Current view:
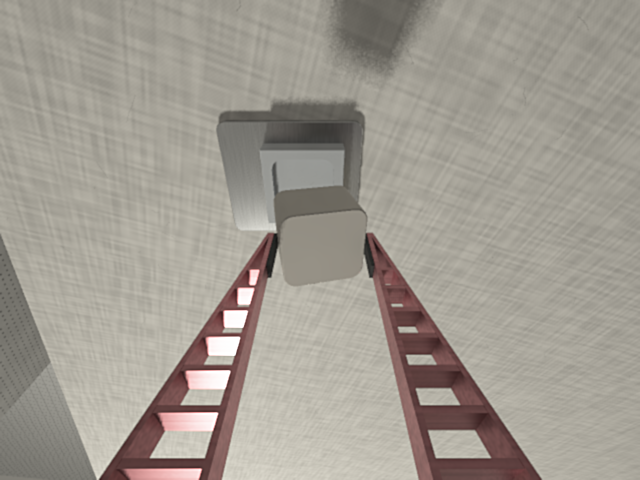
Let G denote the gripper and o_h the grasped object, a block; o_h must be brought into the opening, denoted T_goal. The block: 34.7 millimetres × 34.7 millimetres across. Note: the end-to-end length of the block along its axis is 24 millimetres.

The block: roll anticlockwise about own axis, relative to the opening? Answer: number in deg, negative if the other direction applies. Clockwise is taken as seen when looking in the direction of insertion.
0

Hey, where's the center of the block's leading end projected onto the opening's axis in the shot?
(299, 224)

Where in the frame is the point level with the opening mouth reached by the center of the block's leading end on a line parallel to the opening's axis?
(314, 187)

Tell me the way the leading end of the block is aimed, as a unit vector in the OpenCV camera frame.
[-0.23, -0.55, 0.80]

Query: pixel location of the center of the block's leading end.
(312, 221)

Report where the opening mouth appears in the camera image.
(303, 189)

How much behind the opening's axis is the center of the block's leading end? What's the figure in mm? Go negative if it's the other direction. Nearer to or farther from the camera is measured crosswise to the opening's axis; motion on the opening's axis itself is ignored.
-2

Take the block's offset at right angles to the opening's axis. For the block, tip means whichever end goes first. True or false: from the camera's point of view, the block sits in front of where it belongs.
True

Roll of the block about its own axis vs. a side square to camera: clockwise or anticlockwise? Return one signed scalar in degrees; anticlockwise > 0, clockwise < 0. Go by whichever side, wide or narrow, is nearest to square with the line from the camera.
-19

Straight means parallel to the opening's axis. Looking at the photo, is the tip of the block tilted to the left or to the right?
To the left.

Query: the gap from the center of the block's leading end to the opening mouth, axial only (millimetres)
42
